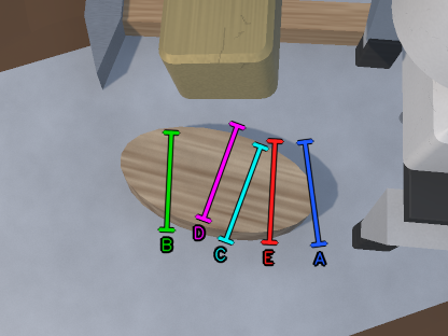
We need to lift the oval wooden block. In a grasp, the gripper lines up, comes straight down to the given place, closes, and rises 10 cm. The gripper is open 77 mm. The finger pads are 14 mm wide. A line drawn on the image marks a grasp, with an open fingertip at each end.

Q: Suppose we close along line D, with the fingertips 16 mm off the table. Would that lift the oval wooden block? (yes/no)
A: no
